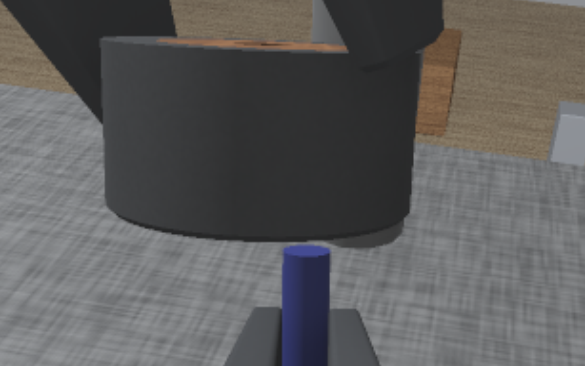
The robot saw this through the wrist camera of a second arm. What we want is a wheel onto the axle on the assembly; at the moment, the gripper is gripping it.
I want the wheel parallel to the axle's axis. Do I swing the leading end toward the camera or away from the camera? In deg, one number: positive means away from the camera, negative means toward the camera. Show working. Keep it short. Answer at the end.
Leading end at (259, 207)
10 mm back along its center line: (261, 127)
If it were straight, that would be at (260, 127)
The difference has a component of 0.1 px toward the camera
At about 0.89 px/mm, that's 0.1 / 0.89 = 0.1 mm
Its tail end leans asin(0.1 / 10) = 1° that way, so its leading end points away from the camera
Final answer: -1
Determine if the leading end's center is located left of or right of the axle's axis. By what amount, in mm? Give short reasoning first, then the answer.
Leading end at (259, 207), axle at (306, 250)
Gap along the axis ≈ 5.6 mm
Pushed straight on, it lands at (259, 249)
Its miss has a component of 46.8 px left
Scale that way ≈ 7.79 px/mm
Offset = 46.8 / 7.79 = 6.0 mm
Final answer: left, 6.0 mm
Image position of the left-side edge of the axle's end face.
(282, 250)
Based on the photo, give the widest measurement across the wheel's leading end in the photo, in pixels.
303 px
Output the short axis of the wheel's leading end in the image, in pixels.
64 px
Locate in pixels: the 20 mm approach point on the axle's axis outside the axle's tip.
(309, 91)
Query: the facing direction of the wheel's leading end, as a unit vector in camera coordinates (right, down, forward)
[-0.04, 0.96, 0.29]
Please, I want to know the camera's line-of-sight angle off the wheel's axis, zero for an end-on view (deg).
78 deg
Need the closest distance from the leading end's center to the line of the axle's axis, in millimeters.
6.0 mm
